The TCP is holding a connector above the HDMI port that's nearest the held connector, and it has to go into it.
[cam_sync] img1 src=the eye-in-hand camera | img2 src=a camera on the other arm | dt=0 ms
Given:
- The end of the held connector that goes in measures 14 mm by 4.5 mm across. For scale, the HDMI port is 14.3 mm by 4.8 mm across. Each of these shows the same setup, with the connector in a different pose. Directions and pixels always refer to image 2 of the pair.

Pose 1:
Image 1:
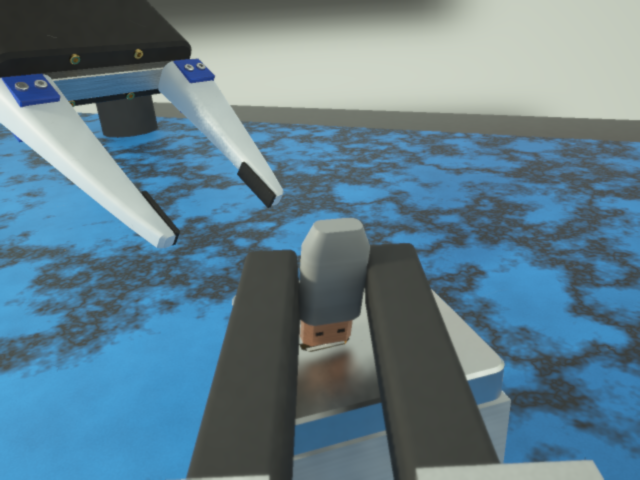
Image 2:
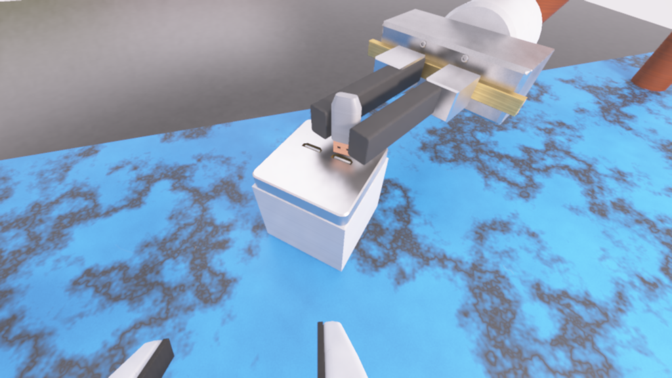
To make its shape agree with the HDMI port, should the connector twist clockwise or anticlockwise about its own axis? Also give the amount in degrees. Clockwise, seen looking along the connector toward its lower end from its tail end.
1° clockwise

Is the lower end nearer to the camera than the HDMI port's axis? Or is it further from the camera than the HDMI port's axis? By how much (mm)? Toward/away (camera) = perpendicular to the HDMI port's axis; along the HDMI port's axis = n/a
2.1 mm further

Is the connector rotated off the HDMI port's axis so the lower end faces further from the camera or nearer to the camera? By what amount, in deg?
10° nearer
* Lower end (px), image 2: x=344, y=152
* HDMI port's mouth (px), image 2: x=342, y=158
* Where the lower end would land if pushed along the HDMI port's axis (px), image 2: x=344, y=156
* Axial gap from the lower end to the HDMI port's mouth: 3.2 mm

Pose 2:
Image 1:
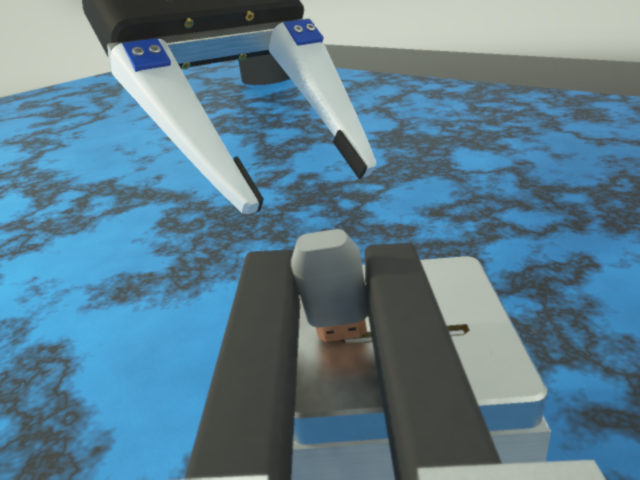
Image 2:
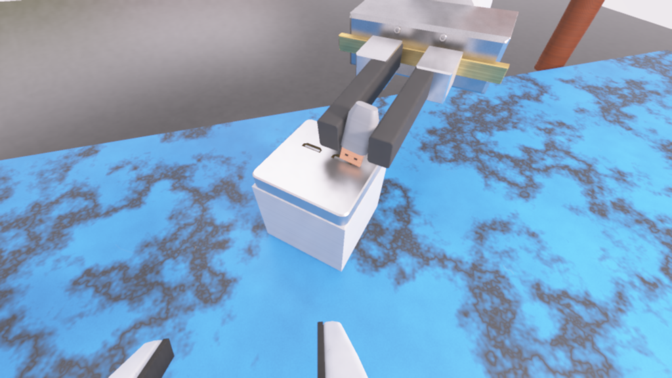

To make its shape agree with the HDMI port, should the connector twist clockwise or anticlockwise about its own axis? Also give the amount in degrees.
0°

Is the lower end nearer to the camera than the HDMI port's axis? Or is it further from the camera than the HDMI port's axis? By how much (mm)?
3.1 mm nearer

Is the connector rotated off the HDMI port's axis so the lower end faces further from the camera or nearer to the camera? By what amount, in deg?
9° nearer
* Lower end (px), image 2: x=350, y=161
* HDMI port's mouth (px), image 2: x=342, y=158
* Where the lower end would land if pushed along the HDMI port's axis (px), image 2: x=350, y=162
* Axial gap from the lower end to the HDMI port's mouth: 1.5 mm
